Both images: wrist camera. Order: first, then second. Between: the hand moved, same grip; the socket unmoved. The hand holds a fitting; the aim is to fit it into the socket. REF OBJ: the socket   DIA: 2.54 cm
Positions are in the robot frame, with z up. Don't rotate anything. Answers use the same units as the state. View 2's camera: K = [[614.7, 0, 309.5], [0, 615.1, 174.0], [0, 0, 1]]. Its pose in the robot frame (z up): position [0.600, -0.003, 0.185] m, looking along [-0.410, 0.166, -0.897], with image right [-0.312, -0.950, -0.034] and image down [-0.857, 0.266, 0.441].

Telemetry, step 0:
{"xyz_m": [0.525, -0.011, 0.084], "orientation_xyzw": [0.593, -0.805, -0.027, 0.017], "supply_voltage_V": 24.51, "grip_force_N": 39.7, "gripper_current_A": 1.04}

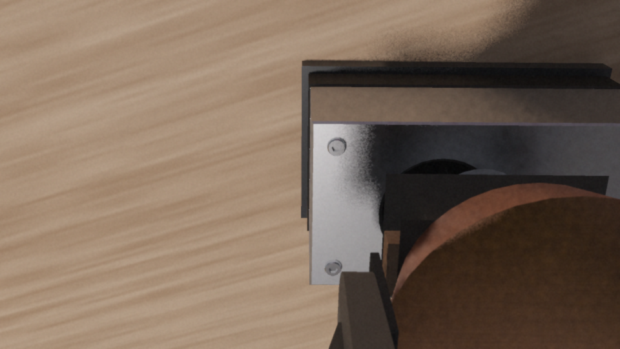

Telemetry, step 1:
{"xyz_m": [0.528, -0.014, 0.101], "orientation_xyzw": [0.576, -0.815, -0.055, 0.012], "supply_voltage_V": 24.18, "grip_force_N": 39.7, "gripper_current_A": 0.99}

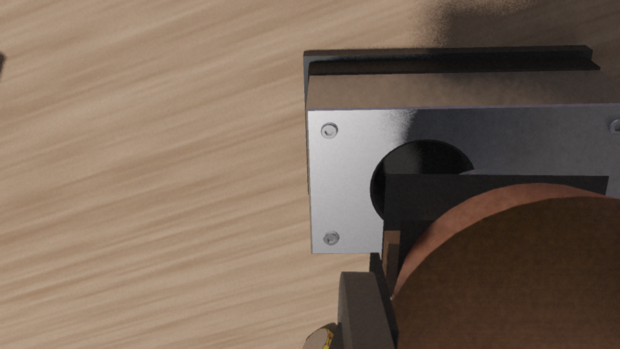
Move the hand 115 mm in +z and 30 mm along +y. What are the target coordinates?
[0.528, 0.016, 0.216]
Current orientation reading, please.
[0.576, -0.815, -0.055, 0.012]
